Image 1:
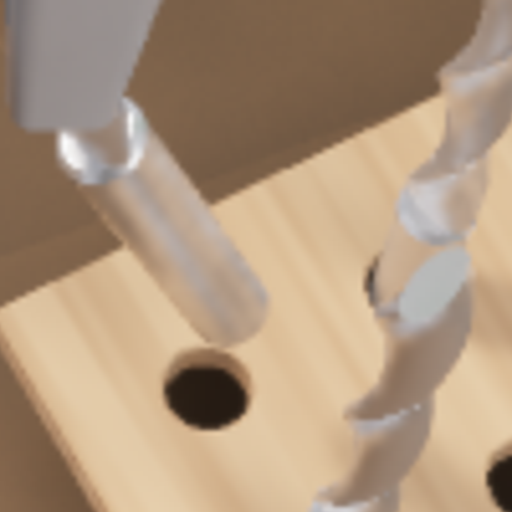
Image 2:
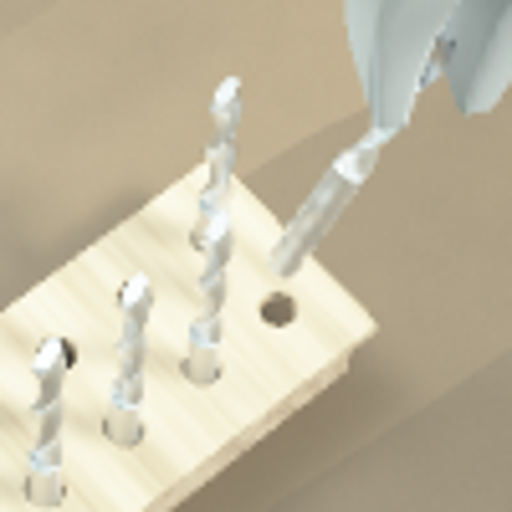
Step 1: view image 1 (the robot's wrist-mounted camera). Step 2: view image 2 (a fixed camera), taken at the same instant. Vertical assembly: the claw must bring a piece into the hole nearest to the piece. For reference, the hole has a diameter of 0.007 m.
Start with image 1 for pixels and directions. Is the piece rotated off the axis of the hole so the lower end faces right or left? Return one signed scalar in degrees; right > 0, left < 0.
19

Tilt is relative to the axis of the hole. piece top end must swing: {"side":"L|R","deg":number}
{"side":"R","deg":19}

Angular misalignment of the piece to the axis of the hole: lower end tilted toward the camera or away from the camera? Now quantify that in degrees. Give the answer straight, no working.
away, 8 degrees
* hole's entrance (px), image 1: [208, 387]
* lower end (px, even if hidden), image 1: [231, 310]
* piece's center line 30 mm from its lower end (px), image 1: [106, 147]
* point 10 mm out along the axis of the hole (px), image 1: [219, 333]
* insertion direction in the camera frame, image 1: [-0.05, 0.29, 0.96]
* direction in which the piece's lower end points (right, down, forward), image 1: [0.30, 0.22, 0.93]
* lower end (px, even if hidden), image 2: [280, 266]
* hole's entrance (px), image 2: [277, 308]
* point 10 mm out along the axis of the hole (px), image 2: [281, 283]
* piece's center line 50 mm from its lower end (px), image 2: [397, 103]
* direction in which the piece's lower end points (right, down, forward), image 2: [-0.33, 0.68, 0.66]
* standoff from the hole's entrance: 15.4 mm
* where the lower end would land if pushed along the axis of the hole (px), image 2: [275, 306]
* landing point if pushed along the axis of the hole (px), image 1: [213, 394]
